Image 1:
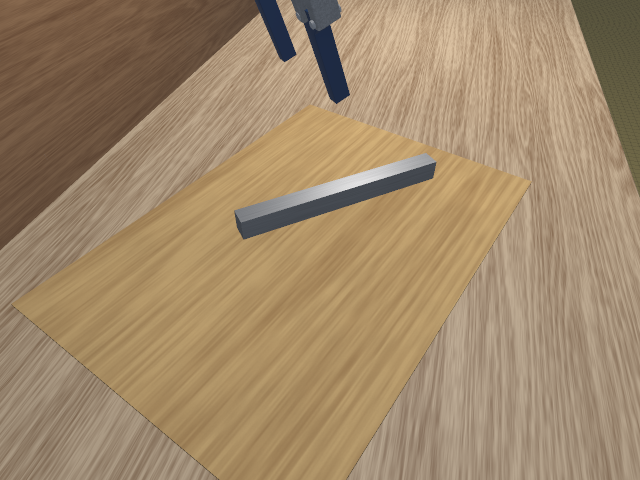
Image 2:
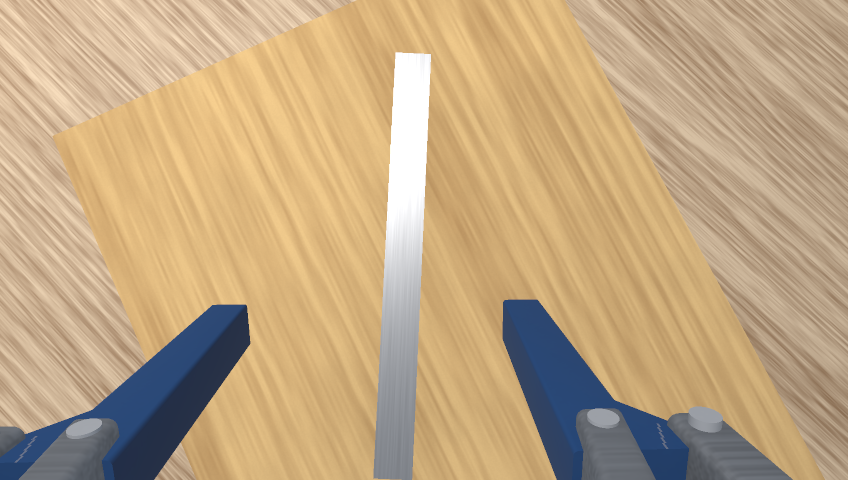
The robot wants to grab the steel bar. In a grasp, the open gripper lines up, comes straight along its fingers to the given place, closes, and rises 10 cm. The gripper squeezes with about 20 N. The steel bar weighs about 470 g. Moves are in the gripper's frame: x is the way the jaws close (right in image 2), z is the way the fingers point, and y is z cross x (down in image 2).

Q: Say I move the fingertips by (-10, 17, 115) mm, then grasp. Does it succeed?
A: Yes
